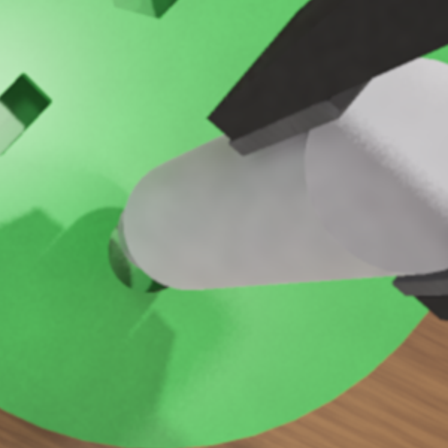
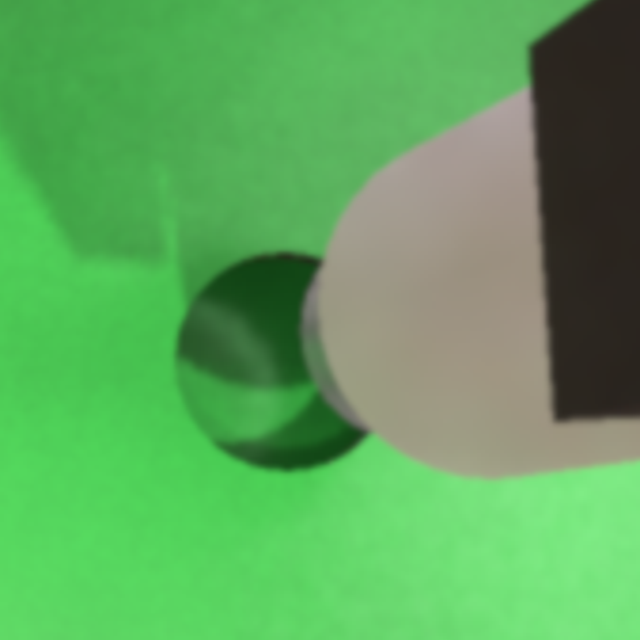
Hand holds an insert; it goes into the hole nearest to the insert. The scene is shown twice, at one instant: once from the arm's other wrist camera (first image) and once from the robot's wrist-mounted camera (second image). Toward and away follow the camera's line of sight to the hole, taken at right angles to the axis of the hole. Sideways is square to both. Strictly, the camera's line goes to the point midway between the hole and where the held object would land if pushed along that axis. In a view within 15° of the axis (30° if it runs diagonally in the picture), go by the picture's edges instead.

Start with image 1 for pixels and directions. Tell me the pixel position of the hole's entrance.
(149, 251)
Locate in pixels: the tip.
(157, 232)
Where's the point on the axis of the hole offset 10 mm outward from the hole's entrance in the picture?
(174, 249)
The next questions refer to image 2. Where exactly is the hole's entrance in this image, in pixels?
(285, 361)
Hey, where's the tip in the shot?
(405, 333)
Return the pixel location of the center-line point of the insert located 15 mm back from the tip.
(518, 296)
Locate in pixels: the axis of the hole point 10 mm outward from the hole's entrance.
(334, 338)
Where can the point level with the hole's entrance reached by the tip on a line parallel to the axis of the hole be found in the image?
(348, 358)
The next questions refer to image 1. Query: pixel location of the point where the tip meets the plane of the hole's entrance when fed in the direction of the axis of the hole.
(132, 235)
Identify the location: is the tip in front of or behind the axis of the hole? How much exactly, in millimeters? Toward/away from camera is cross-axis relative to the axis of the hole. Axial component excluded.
in front, 3 mm
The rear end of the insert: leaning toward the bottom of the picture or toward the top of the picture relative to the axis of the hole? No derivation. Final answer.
up
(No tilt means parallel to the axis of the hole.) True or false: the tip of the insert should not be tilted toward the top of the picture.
False
